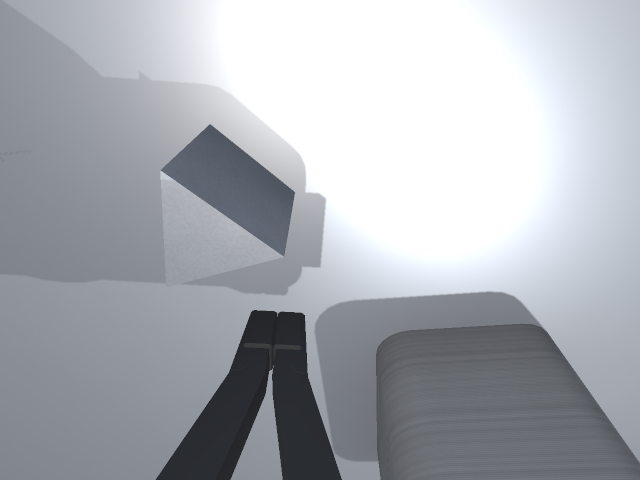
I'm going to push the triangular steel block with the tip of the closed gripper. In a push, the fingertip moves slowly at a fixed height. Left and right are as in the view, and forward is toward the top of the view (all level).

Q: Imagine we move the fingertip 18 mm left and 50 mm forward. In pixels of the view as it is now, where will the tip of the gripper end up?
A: (199, 196)

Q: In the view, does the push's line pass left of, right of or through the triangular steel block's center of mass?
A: Left of it

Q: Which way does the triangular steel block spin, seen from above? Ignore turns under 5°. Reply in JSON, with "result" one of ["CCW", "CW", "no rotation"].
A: {"result": "CW"}

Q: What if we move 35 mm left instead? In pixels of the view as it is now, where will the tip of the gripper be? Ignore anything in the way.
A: (179, 323)

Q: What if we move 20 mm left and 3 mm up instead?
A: (219, 329)

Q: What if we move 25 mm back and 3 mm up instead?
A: (281, 375)

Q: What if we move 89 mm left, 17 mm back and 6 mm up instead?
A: (39, 366)
